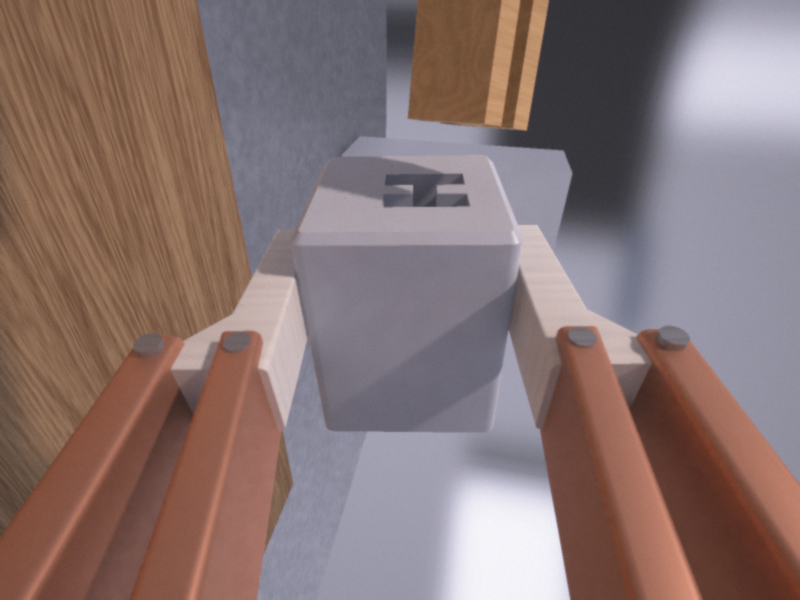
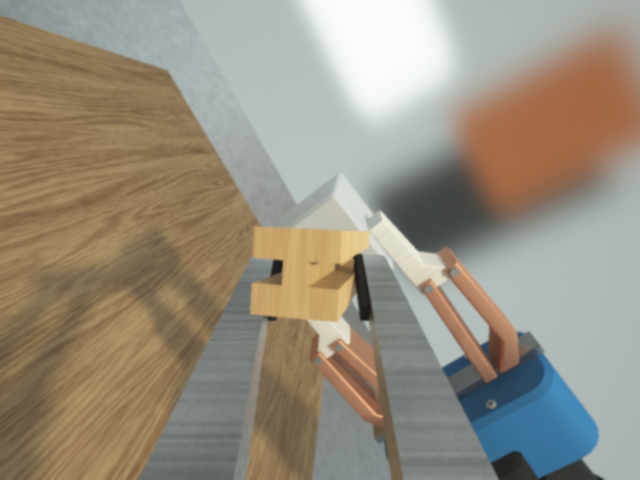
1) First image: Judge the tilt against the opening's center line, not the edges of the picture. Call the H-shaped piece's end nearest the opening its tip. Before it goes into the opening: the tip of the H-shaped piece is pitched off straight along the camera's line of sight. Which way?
Toward the lens
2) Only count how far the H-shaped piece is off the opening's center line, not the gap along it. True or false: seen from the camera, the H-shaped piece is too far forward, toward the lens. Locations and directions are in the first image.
False
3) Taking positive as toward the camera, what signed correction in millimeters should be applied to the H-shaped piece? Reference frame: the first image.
+2.9 mm
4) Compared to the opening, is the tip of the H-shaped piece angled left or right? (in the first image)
Left.
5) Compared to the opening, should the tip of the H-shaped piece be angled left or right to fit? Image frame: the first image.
Right.
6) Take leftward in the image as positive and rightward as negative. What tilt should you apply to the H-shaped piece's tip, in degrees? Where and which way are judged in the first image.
-5°
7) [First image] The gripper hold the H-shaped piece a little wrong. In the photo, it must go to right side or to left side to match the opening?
Left side
